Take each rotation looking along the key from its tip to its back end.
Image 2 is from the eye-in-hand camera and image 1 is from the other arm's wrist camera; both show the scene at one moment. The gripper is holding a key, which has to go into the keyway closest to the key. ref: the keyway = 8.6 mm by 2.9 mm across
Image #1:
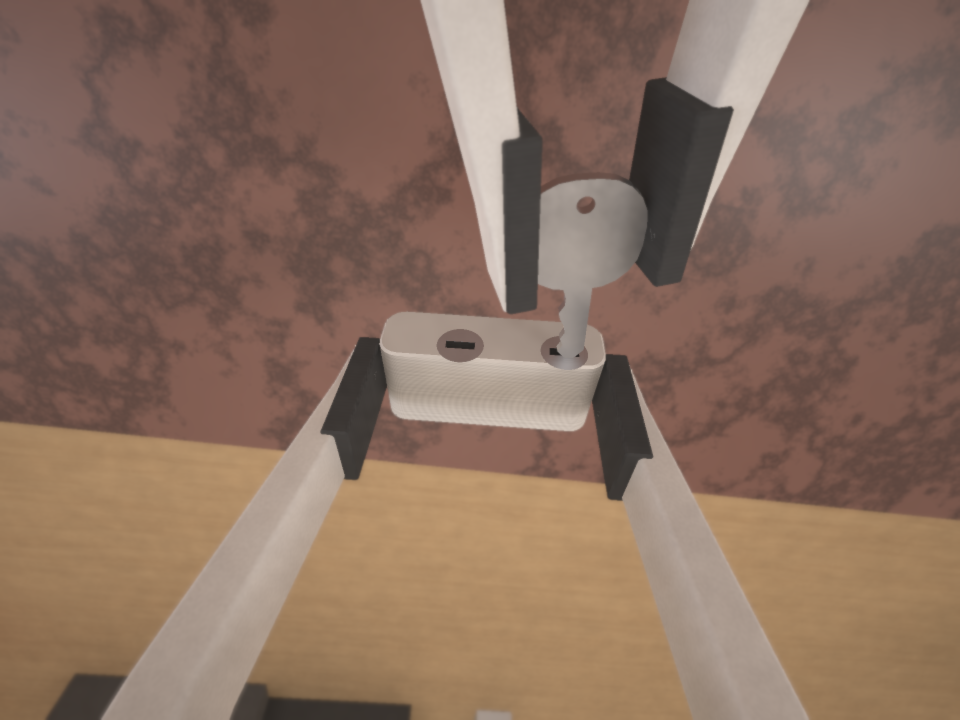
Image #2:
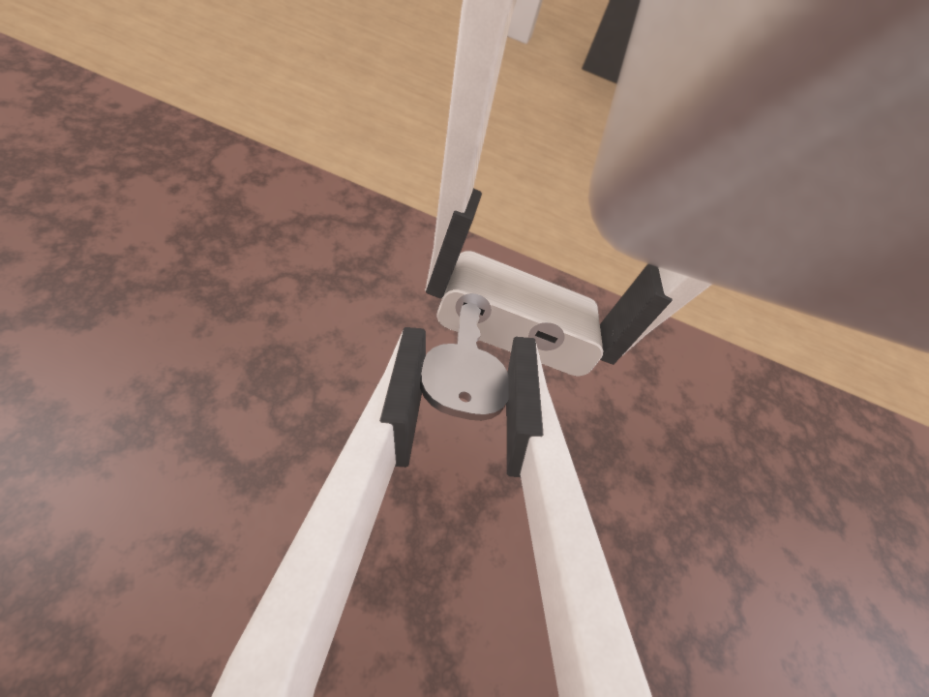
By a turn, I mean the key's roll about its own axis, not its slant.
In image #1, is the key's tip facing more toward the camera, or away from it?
away
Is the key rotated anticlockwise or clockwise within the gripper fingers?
anticlockwise
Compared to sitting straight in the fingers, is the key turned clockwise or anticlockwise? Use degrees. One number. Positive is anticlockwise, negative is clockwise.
11
